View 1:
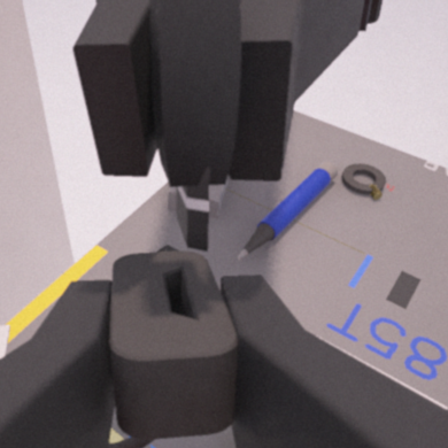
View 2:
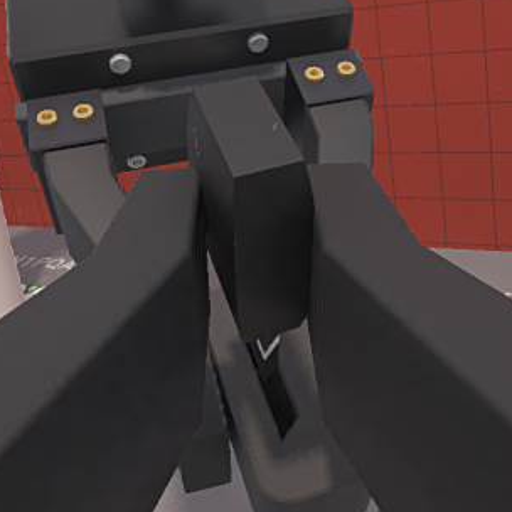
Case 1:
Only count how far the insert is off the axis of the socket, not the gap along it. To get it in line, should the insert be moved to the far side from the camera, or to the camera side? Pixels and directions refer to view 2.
To the camera side, 1 mm.

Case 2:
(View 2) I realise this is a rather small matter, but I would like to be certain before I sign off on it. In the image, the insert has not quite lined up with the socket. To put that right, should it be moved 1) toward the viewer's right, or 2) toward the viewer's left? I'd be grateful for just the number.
1

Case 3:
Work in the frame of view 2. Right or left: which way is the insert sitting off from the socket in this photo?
left
